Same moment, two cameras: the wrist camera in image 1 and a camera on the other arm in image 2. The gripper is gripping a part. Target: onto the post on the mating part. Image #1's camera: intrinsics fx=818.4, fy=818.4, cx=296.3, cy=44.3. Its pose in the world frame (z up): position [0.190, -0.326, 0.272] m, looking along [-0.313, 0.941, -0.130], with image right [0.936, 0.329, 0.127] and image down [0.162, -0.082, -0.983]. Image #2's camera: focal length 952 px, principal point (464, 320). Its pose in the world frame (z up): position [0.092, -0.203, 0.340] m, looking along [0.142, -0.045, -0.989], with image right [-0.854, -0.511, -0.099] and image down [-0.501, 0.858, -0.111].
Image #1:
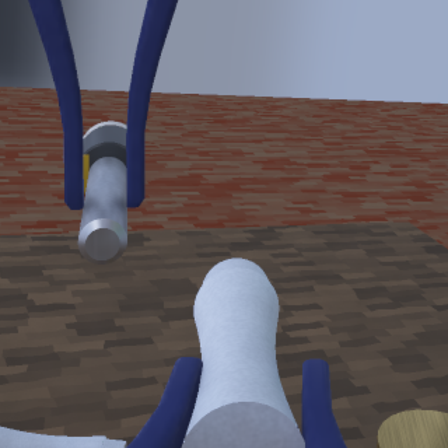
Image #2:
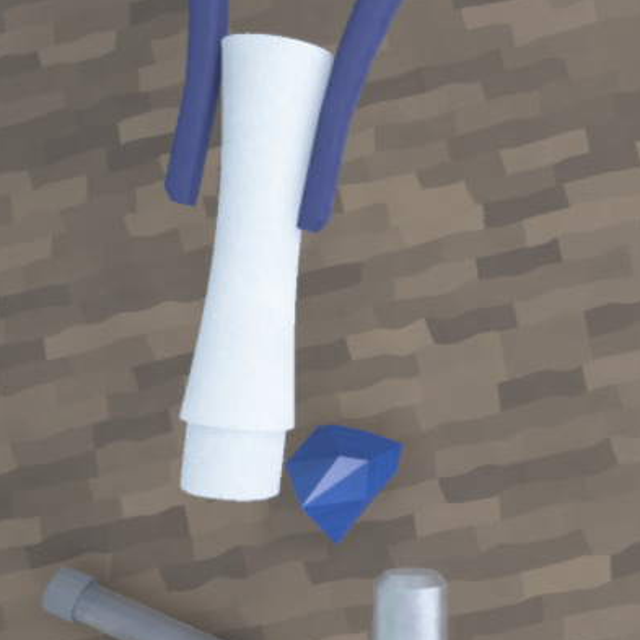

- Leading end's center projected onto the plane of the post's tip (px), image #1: (229, 270)

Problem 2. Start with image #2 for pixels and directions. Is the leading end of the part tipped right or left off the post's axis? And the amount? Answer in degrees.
Left, 6 degrees
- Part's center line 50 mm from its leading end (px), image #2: (265, 169)
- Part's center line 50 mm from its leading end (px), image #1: (240, 400)
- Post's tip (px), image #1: (102, 244)
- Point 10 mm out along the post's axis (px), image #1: (101, 262)

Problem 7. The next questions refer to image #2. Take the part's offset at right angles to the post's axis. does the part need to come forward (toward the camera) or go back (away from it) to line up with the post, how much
forward, 12.0 mm

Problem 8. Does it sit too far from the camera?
Yes.

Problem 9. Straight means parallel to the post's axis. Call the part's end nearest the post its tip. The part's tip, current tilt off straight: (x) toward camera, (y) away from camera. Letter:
y
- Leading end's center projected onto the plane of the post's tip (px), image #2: (228, 563)
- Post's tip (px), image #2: (410, 571)
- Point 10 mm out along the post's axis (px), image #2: (410, 501)

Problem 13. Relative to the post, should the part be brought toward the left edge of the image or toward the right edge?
It should be brought toward the right edge.

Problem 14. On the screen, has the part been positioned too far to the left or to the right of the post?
It has been positioned too far to the left.
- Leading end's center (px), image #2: (229, 490)
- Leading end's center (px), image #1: (235, 291)
